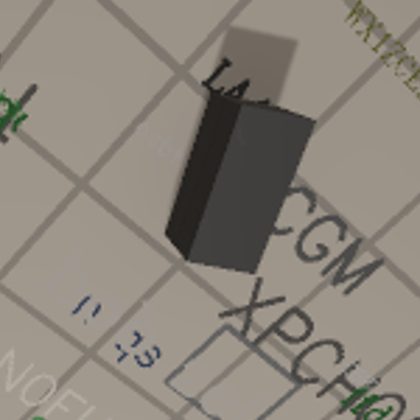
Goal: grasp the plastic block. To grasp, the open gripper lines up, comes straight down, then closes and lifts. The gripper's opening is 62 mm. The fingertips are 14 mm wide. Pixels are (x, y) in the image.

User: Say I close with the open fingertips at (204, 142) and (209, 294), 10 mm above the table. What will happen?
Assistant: A finger hits the plastic block on the way in.
